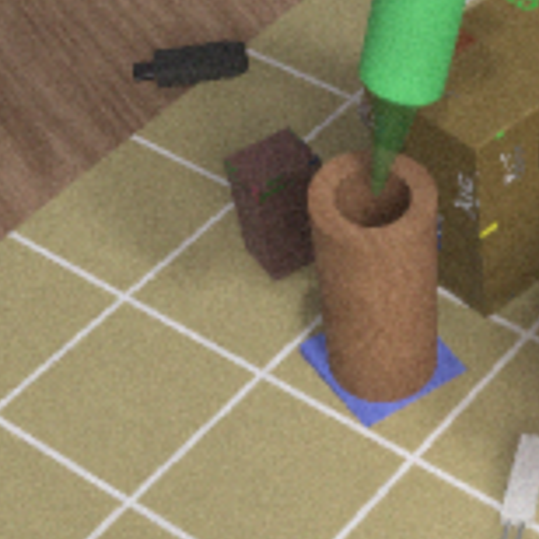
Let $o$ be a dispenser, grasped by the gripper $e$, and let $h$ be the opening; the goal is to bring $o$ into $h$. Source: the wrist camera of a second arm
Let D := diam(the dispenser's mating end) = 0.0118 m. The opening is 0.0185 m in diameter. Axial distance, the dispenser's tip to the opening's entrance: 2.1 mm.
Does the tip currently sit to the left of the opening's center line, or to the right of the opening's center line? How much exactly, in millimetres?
right, 0.7 mm
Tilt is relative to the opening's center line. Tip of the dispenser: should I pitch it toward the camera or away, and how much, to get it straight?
Away, 13°
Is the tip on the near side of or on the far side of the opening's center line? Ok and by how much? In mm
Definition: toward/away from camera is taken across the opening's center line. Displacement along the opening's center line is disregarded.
near side, 0.4 mm
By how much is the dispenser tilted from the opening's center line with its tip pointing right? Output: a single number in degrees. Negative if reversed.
-14
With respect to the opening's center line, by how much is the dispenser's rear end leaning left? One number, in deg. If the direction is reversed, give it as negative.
-14
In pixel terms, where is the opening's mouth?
(372, 197)
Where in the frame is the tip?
(375, 192)
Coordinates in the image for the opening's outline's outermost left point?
(333, 198)
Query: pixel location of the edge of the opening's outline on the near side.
(374, 227)
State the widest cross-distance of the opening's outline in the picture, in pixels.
78 px
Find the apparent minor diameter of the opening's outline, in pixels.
59 px
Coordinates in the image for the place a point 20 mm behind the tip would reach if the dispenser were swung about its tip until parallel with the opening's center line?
(371, 127)
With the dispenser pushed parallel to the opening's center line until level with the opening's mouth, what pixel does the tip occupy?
(375, 198)
